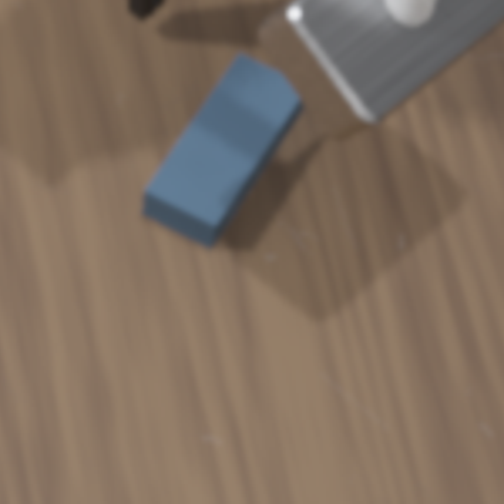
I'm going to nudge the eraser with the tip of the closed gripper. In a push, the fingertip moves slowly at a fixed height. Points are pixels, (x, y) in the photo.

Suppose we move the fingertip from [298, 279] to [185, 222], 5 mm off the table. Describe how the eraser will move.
It slides, and turns clockwise by about 15° (seen from above).
